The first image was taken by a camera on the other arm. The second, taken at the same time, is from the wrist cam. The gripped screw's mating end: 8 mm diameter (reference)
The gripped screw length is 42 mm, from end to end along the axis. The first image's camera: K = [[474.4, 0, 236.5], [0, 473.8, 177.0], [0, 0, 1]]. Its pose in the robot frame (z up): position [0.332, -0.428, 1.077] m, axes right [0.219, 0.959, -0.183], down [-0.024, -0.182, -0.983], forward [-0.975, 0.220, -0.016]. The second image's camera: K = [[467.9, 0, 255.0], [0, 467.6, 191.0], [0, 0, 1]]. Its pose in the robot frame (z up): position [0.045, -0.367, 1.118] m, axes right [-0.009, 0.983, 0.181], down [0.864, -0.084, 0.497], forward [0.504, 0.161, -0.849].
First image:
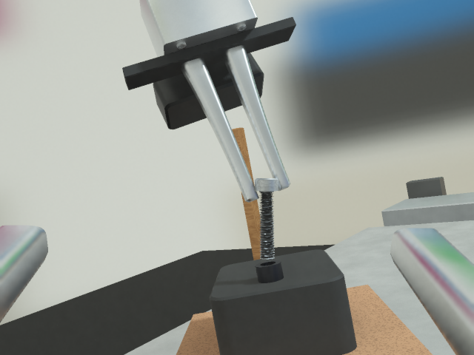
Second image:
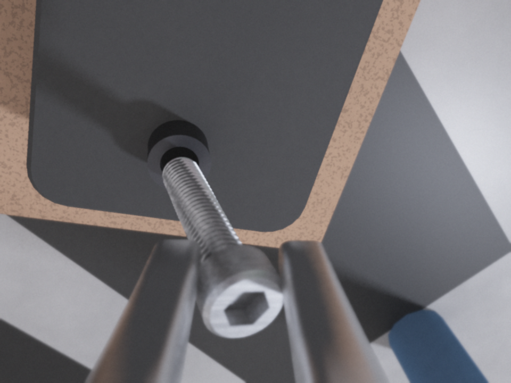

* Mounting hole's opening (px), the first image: (267, 263)
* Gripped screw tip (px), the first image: (267, 258)
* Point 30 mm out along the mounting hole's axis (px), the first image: (257, 207)
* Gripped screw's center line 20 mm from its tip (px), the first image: (266, 220)
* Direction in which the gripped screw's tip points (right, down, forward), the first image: [0.01, 1.00, -0.01]
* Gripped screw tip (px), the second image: (180, 173)
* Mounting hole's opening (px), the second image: (179, 164)
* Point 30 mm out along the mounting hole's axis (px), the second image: (187, 246)
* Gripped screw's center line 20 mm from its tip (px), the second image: (205, 223)
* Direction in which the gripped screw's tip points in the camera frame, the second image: [-0.35, -0.48, 0.80]
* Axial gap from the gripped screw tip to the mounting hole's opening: 0.0028 m
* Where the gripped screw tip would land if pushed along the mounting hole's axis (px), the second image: (179, 167)
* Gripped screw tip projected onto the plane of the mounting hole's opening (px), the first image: (268, 263)
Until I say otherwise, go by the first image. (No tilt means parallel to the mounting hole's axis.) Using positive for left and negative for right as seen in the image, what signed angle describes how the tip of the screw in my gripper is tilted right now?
10°
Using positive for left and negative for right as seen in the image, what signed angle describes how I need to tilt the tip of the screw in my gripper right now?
-10°
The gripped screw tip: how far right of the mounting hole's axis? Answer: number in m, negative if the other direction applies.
+0.0001
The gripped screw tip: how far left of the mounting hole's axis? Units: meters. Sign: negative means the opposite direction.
-0.0001
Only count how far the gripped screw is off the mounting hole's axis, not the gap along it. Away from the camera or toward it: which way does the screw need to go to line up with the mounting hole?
away
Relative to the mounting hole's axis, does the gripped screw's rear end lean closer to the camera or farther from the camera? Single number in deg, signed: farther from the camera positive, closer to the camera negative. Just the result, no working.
+2
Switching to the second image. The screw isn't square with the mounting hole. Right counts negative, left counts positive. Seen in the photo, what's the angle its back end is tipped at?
-10°
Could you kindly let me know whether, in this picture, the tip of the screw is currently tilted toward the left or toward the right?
The tip is tilted toward the left.
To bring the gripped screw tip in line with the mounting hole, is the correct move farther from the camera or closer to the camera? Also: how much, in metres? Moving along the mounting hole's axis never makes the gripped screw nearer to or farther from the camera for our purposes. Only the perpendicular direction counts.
0.0007 m closer
